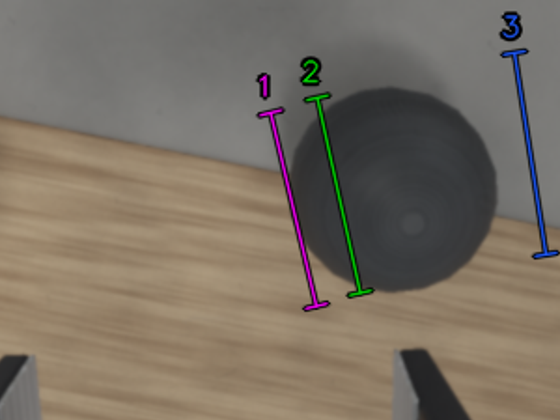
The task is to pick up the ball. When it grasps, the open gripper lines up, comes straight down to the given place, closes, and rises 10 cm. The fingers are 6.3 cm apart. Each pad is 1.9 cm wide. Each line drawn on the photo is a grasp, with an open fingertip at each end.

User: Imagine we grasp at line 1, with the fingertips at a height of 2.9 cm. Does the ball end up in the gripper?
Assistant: No.
